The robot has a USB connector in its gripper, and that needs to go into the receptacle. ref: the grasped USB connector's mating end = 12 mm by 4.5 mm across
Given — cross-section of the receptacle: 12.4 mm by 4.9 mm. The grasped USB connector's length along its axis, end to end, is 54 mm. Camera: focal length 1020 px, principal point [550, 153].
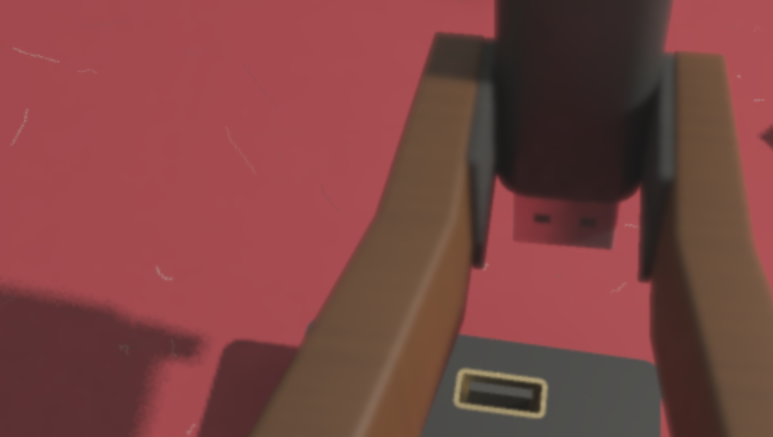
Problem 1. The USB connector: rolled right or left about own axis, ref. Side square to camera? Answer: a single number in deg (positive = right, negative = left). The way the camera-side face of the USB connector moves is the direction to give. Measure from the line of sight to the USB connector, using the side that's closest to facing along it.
0

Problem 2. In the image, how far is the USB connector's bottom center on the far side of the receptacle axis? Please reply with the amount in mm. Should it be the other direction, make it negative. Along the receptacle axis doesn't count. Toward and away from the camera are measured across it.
3.7

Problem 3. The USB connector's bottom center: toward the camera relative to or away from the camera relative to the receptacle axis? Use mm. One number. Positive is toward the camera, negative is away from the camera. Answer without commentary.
-3.7

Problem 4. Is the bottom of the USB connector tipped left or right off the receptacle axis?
right

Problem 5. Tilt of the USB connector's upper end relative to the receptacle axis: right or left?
left

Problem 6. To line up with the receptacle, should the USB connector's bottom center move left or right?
left

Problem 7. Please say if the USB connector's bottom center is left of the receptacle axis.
no

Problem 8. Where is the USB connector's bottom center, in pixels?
[564, 231]

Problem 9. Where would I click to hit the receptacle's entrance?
[501, 393]

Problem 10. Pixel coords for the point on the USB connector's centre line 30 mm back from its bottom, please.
[577, 63]

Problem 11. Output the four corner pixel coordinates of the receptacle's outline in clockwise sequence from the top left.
[462, 372], [542, 383], [540, 414], [458, 403]

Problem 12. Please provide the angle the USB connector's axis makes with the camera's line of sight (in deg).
33 degrees

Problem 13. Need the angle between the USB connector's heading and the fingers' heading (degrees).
90 degrees

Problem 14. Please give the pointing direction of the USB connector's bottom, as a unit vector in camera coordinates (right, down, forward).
[-0.03, 0.60, 0.80]

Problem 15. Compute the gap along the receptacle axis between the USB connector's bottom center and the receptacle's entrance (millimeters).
41.8 mm

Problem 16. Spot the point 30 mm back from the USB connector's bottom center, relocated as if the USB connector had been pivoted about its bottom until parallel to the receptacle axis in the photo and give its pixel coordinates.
[614, 68]
